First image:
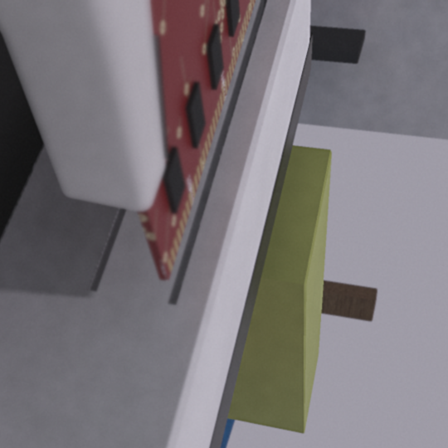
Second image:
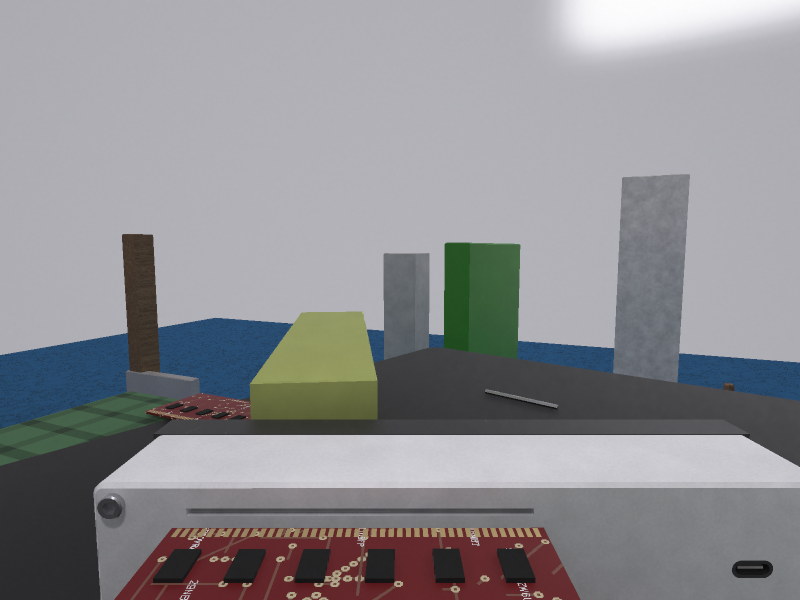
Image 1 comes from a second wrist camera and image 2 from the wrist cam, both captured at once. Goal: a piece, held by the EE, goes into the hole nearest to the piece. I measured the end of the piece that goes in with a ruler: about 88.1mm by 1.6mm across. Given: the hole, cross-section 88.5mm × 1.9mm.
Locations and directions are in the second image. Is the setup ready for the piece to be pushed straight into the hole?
Yes. It's lined up and straight, so guide it straight in.
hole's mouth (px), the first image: (225, 123)
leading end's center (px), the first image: (222, 94)
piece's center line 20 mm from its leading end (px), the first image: (213, 10)
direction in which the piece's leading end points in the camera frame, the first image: [0.10, 0.48, 0.87]
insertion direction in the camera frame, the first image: [0.10, 0.48, 0.87]
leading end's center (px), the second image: (358, 530)
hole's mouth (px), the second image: (360, 512)
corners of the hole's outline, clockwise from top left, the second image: (193, 508), (526, 508), (526, 515), (193, 515)
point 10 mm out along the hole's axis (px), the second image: (356, 534)
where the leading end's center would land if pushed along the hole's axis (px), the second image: (360, 511)
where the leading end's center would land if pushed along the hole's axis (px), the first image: (226, 124)
